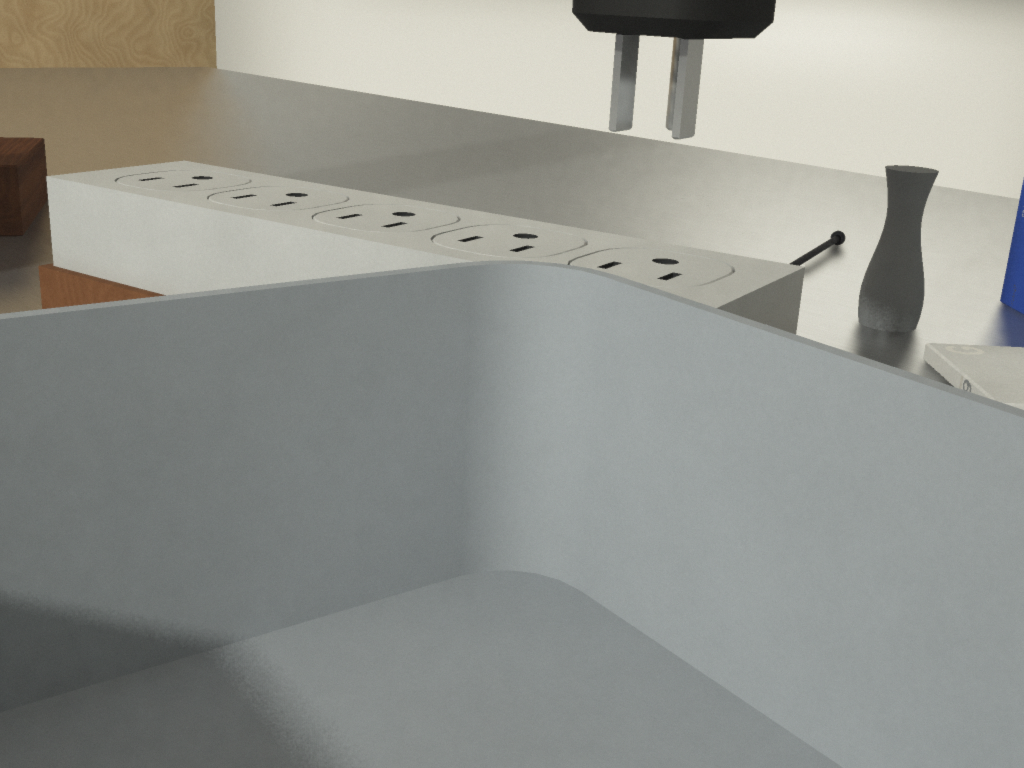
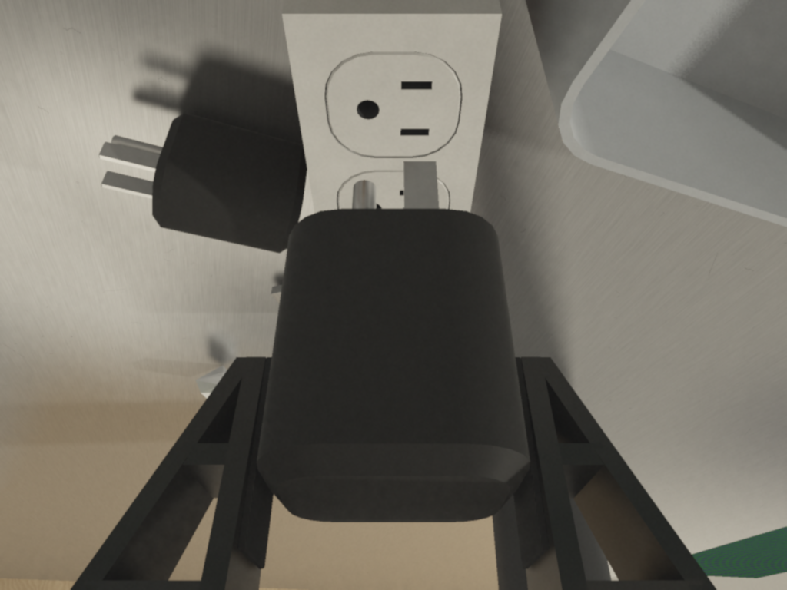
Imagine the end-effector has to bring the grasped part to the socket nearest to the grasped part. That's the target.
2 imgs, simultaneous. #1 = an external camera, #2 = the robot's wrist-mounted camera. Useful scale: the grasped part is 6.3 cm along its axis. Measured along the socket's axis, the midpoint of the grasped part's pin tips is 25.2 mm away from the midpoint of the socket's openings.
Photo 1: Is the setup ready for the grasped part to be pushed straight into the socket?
Yes. It's lined up and straight, so slide it straight in.
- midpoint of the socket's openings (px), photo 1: [651, 266]
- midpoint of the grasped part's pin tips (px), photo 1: [663, 132]
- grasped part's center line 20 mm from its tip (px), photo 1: [674, 19]
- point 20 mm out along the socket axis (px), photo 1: [661, 161]
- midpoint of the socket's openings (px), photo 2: [393, 109]
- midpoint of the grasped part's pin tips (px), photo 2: [393, 186]
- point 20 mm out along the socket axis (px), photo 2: [393, 169]
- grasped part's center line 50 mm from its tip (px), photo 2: [393, 415]
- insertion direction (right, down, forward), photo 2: [0.00, -0.82, 0.58]
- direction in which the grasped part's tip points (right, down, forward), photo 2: [0.00, -0.81, 0.58]
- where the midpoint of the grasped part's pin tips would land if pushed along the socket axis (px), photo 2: [393, 109]
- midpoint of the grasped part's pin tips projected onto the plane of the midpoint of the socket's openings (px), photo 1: [651, 266]
